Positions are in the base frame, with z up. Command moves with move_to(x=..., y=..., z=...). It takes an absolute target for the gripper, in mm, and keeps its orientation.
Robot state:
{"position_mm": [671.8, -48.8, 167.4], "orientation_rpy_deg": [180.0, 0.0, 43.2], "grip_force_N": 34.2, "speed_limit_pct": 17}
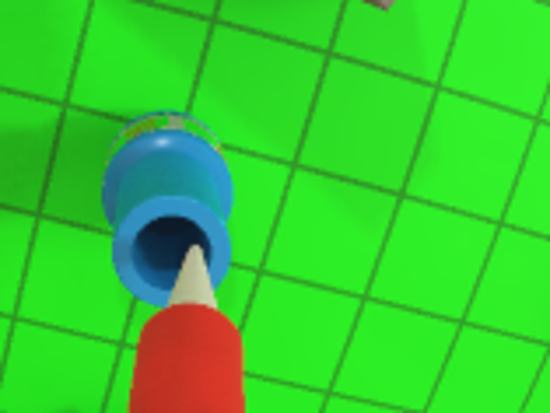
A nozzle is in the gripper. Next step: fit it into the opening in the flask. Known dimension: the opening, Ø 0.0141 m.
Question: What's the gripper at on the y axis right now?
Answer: -48.8
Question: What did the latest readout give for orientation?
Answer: [180.0, 0.0, 43.2]
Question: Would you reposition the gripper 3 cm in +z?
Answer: move_to(x=671.8, y=-48.8, z=197.4)
